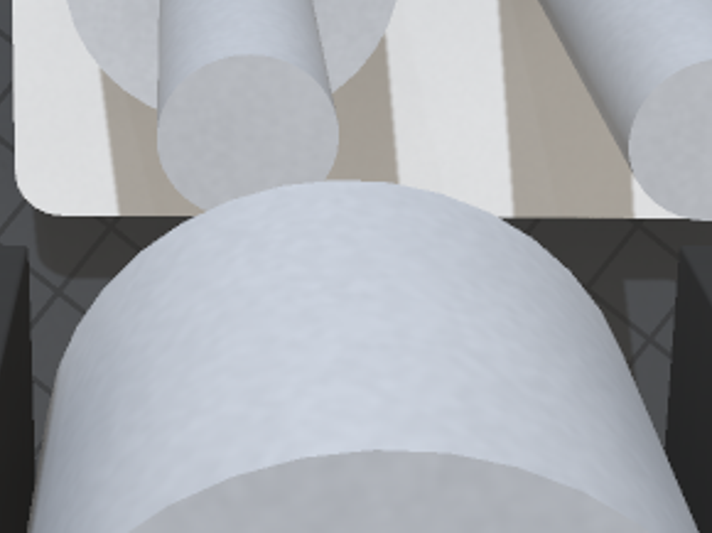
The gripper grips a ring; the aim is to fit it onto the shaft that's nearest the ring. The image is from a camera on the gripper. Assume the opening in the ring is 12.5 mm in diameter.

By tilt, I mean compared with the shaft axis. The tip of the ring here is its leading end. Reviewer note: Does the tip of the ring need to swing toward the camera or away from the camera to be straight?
The tip needs to swing 3° toward the camera.

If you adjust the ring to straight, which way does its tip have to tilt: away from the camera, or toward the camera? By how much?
Toward the camera, 3 degrees

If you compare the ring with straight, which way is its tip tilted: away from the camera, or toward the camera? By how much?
Away from the camera, 3 degrees

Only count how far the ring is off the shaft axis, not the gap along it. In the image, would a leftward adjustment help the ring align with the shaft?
Yes

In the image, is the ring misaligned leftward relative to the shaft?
No
